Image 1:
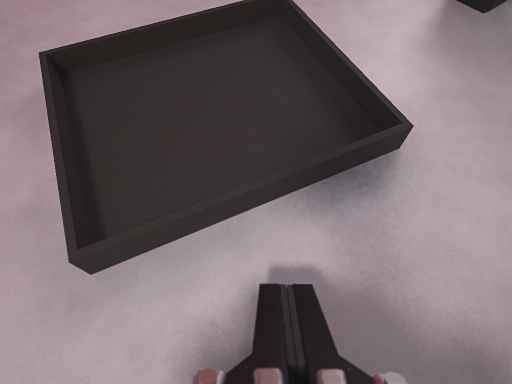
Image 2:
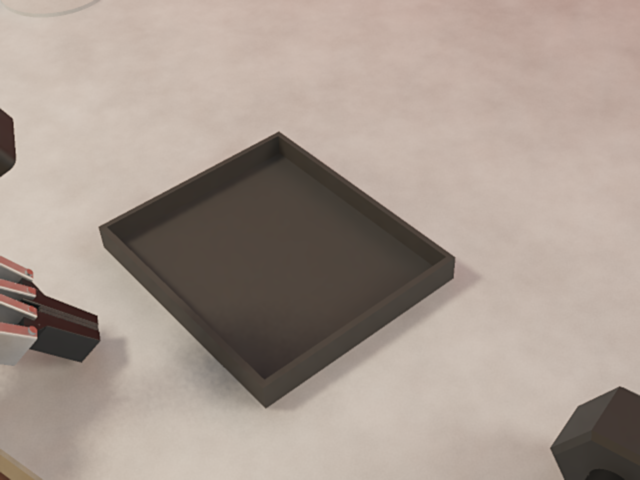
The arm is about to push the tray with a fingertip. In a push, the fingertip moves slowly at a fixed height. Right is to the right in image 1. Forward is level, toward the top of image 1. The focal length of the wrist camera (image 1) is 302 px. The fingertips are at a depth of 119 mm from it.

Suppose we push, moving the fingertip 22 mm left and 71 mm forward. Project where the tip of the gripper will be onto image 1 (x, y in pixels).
(236, 161)

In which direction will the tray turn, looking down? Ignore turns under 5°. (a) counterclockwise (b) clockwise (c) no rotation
c
